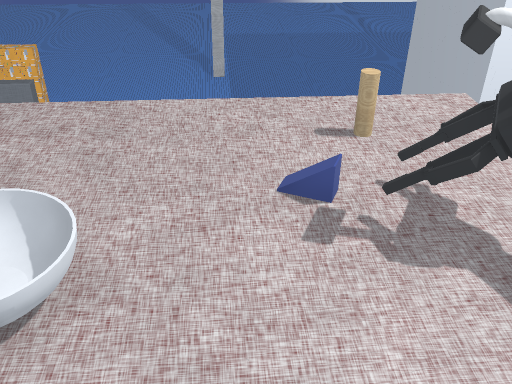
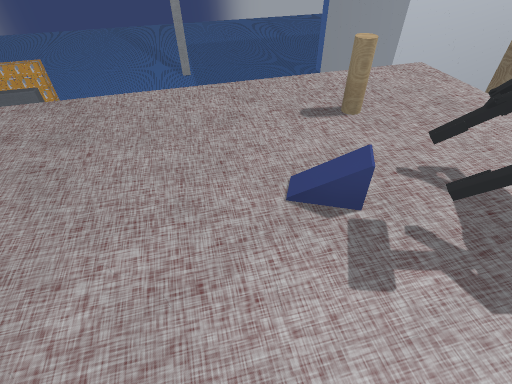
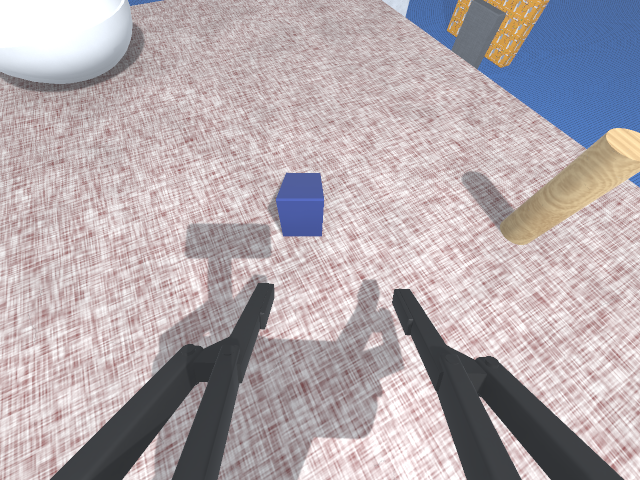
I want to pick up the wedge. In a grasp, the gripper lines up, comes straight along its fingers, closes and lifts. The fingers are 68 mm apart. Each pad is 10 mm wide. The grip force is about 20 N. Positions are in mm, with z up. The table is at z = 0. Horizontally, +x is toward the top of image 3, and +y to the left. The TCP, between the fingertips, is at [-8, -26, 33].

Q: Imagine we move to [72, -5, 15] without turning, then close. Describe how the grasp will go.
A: It's held firmly, and lifts cleanly.

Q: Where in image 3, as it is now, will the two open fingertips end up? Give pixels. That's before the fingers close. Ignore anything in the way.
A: [259, 197] and [346, 201]

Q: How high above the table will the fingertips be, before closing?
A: 15 mm
